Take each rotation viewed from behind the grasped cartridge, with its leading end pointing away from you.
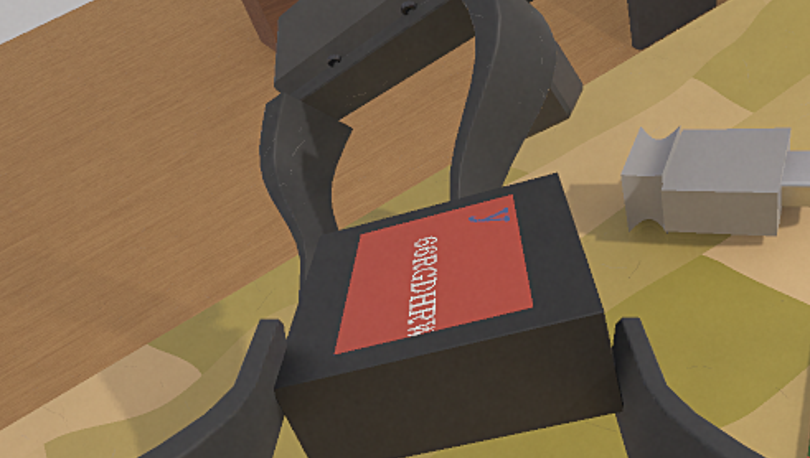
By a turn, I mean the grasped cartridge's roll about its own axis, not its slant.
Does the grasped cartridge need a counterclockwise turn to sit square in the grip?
No
